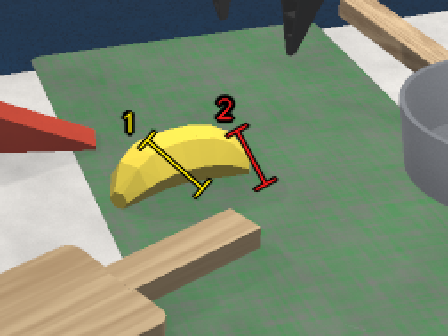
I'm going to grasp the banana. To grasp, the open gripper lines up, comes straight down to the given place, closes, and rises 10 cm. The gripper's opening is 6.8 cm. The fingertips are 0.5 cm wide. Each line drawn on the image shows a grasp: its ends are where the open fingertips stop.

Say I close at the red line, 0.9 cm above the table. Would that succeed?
No
